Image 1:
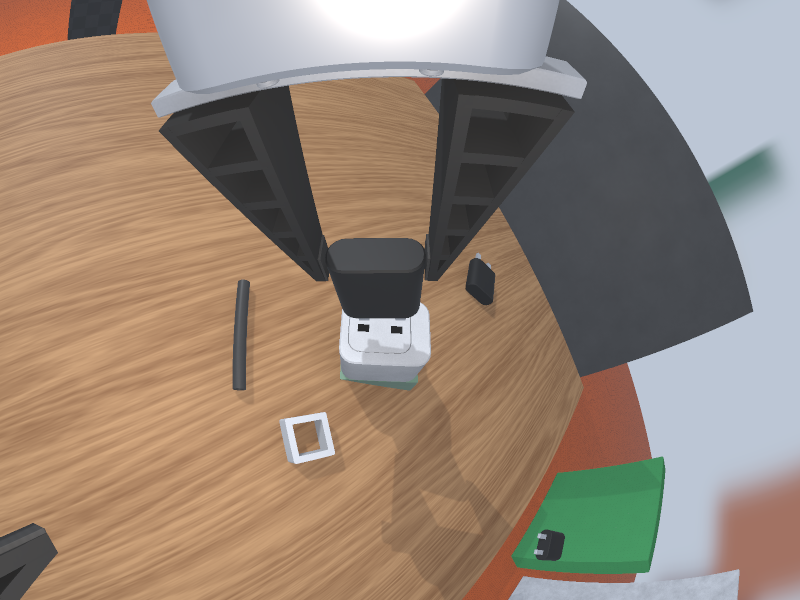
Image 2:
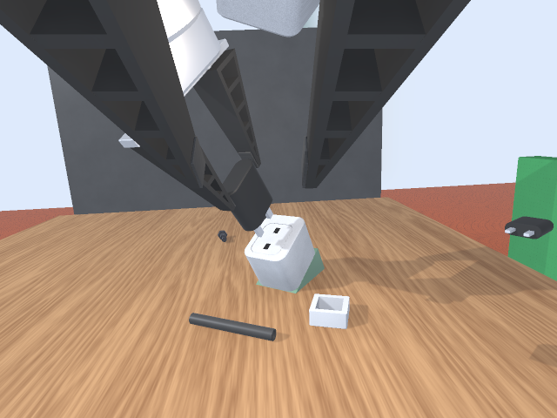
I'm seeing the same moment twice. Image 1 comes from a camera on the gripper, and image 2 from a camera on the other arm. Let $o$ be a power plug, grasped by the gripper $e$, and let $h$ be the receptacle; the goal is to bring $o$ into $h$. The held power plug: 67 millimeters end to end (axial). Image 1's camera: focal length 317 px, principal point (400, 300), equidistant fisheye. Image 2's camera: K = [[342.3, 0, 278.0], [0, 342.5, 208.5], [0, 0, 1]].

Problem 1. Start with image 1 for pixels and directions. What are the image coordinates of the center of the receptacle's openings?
(380, 328)

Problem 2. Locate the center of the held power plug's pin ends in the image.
(382, 317)

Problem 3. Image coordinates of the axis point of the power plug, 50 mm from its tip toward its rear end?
(377, 274)

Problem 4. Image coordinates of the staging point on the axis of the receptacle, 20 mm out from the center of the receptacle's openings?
(383, 316)

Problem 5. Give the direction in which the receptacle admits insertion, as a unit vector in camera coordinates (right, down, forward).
[-0.15, 0.45, 0.88]

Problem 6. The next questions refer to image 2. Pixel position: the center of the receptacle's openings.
(271, 238)

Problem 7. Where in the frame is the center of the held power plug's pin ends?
(265, 225)

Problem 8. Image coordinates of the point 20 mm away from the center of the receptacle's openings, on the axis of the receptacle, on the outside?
(265, 223)

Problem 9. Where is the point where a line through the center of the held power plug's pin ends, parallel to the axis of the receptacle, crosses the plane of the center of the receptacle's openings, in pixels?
(271, 238)

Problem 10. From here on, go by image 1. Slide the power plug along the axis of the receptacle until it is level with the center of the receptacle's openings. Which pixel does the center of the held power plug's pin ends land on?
(379, 328)

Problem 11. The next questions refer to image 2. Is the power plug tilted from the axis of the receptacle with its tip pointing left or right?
Right

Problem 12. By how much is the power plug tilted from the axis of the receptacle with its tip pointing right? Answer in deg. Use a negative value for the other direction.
+6

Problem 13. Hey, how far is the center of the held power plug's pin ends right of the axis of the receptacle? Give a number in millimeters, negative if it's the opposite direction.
-0.3

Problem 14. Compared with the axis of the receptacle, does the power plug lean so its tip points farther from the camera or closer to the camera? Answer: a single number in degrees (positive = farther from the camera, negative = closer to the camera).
+6
